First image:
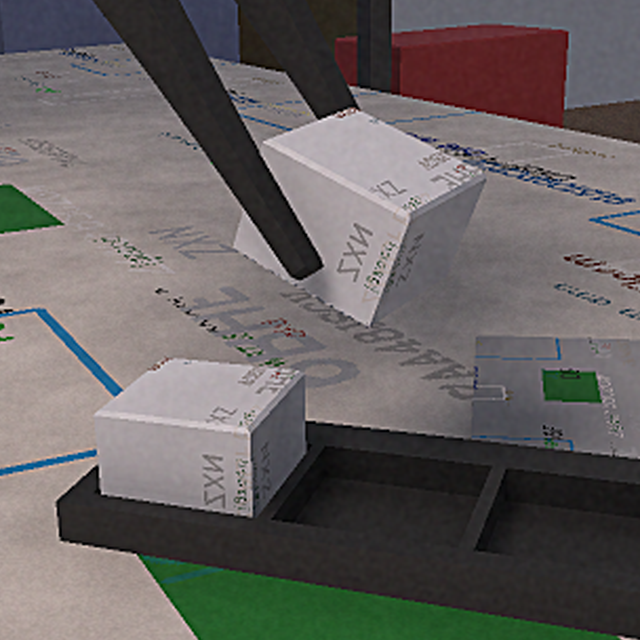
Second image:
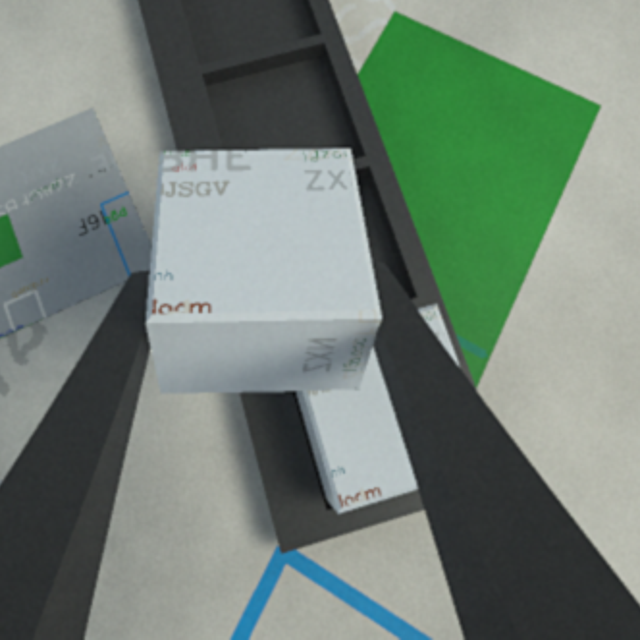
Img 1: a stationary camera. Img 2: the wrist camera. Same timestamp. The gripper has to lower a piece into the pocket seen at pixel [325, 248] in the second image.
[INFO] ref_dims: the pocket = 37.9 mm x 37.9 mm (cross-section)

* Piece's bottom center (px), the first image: [340, 265]
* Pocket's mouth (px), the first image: [385, 492]
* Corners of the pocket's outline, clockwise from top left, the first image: [325, 445], [492, 466], [458, 548], [270, 519]
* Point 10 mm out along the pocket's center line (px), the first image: [385, 448]
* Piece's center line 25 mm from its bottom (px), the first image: [376, 163]
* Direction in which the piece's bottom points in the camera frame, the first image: [-0.22, 0.78, 0.59]
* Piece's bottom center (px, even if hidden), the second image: [256, 307]
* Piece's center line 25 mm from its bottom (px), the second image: [259, 229]
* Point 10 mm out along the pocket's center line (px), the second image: [328, 238]
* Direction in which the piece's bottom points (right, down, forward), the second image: [-0.01, 0.67, 0.75]
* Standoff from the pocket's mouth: 41.8 mm
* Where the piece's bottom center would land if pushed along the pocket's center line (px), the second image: [257, 332]
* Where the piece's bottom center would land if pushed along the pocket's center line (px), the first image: [341, 439]
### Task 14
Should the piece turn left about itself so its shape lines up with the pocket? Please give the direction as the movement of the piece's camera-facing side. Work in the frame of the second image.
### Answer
No
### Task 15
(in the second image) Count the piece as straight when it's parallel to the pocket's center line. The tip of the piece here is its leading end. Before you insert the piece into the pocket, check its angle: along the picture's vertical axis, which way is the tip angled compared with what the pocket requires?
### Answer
Down
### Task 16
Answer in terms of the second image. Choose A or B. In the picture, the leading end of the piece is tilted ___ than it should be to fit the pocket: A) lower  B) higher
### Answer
A
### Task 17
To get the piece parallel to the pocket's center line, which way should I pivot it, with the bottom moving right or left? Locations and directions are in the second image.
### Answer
Right
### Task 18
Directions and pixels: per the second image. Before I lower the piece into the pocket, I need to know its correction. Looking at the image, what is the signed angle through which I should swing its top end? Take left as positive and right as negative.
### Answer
2°
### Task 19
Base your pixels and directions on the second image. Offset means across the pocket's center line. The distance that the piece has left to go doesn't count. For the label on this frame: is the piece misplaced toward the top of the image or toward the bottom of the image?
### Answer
Bottom
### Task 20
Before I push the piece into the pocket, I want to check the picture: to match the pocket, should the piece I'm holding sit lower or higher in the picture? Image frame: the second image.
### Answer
higher
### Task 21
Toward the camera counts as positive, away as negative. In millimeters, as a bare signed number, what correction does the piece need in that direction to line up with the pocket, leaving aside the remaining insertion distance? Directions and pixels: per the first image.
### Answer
26.9
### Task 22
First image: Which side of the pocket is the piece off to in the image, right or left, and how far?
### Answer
Left, 9.7 mm
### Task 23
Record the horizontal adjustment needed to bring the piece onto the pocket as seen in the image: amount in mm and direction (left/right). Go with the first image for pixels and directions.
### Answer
9.7 mm right
